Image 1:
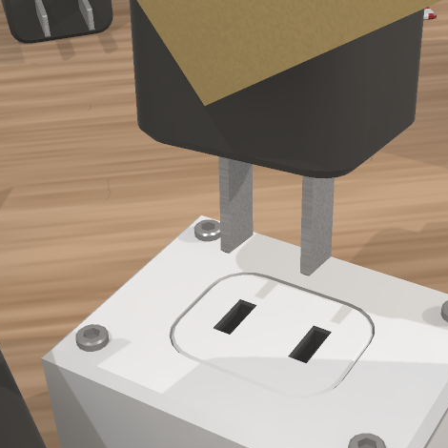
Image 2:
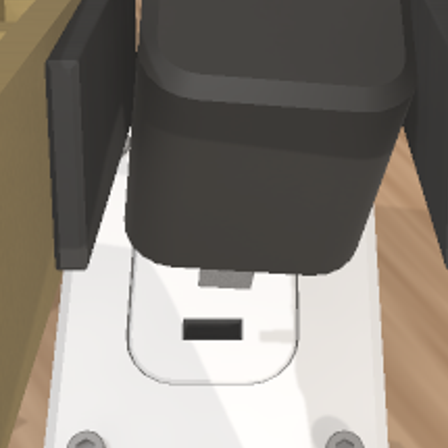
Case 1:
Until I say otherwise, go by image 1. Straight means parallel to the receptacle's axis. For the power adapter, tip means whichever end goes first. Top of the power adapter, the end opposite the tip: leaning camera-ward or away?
Away
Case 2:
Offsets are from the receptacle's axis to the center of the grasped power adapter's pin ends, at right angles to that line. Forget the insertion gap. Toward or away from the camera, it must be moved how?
Toward the camera
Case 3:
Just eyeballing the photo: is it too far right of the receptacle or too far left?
It's too far right.
